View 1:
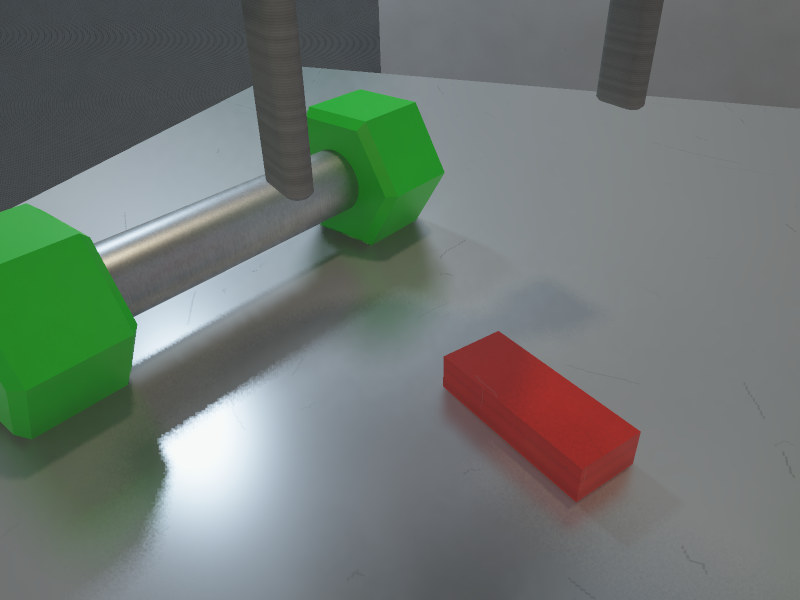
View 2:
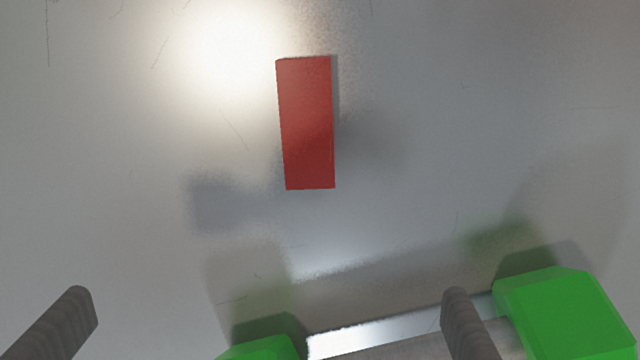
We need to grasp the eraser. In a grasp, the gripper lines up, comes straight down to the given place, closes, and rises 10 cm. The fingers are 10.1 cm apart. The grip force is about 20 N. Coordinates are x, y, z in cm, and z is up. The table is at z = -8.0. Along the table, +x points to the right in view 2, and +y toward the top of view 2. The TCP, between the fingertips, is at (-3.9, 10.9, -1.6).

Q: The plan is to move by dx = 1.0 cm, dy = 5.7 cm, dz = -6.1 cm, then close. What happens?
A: It's held firmly, and lifts cleanly.
